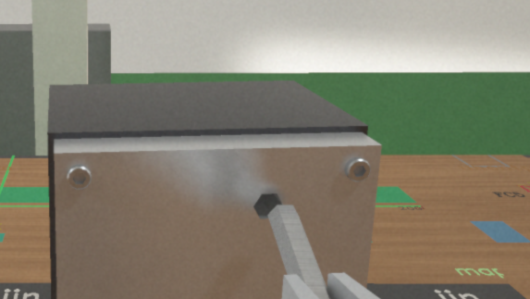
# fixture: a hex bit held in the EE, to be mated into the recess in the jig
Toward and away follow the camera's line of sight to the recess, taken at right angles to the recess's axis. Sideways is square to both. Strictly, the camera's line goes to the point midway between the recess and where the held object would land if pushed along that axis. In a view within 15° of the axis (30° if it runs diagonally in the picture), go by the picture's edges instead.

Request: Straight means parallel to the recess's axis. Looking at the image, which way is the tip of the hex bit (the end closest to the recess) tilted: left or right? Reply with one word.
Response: right
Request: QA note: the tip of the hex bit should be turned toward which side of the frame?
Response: Left
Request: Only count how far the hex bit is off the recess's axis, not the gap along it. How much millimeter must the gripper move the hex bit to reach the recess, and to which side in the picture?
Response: 1 mm to the left
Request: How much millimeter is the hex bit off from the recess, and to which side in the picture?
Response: 1 mm to the right
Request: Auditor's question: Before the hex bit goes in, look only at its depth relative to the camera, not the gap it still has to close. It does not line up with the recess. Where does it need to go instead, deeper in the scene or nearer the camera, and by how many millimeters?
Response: Nearer the camera, 1 mm
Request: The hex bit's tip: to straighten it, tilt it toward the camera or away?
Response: Away, by 9.9°.
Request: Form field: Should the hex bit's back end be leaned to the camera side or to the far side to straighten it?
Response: The back end should be leaned 9.9° to the camera side.
